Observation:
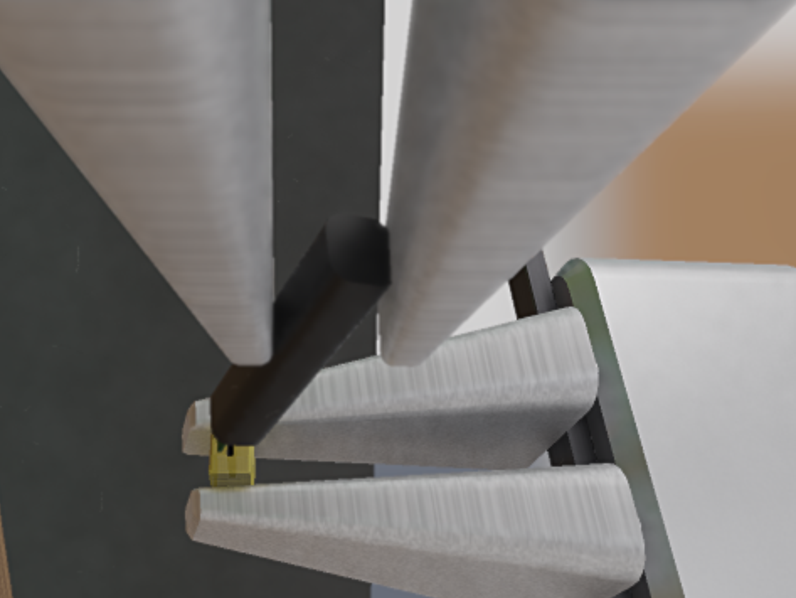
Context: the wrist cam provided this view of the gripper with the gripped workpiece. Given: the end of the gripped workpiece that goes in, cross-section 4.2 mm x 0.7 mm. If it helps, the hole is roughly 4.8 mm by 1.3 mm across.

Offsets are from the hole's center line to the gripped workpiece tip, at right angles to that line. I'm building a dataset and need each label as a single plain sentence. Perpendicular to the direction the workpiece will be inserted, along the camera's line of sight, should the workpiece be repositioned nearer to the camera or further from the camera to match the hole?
It should be repositioned further from the camera.
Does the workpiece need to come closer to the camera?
No.
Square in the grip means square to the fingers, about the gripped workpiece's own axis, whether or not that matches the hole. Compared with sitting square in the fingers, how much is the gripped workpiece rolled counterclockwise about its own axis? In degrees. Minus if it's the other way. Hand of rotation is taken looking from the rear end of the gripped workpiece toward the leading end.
6
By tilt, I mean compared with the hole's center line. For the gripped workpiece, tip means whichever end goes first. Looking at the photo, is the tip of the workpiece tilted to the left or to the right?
To the left.
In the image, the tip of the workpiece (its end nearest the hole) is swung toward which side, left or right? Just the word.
left
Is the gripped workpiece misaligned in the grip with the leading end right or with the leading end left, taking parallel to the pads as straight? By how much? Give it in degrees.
20° left
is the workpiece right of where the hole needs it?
no
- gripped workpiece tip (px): (218, 441)
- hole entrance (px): (230, 444)
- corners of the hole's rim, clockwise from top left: (227, 432), (234, 433), (233, 456), (226, 456)
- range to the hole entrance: 19.0 cm
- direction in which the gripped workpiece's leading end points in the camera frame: [-0.33, 0.49, 0.81]
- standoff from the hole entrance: 10.7 mm
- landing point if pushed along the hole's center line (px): (221, 465)
